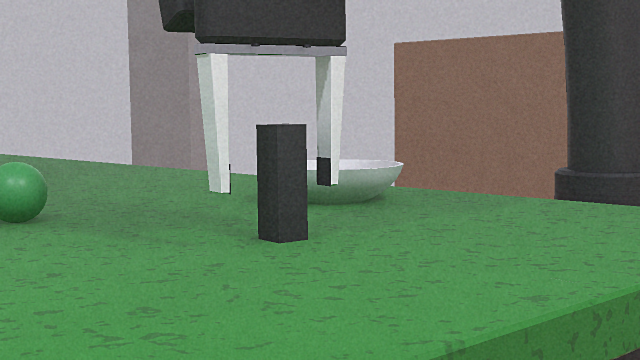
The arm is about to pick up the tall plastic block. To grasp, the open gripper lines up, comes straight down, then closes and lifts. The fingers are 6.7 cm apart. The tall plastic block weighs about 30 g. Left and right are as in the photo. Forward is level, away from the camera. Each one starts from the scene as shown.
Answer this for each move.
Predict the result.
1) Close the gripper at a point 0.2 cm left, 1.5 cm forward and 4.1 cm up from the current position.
The fingers miss it, and close on air.
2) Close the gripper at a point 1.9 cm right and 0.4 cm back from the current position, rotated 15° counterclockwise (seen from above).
The fingers miss it, and close on air.
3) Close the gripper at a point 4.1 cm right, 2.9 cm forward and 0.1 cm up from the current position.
A finger hits the tall plastic block on the way in.
